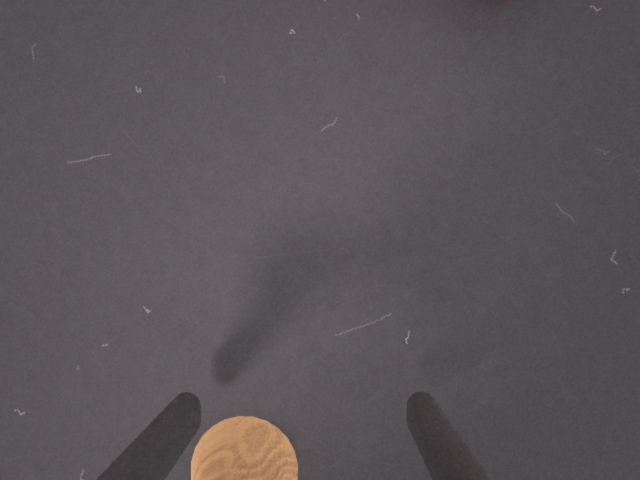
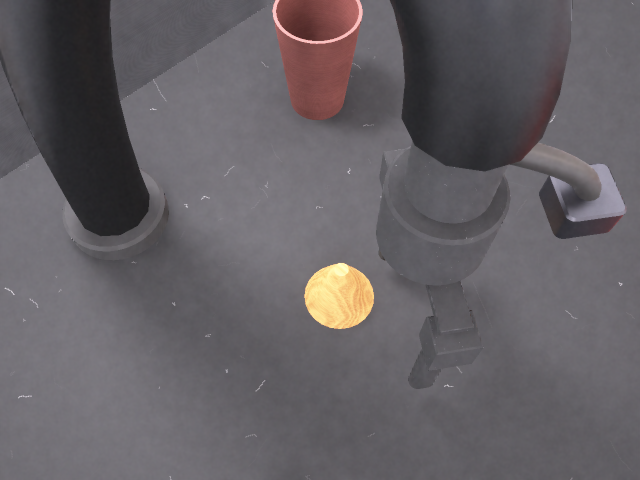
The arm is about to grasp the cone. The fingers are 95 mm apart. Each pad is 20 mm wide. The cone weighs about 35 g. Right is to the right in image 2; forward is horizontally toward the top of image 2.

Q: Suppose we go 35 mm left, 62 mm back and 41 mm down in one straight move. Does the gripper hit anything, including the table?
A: Yes
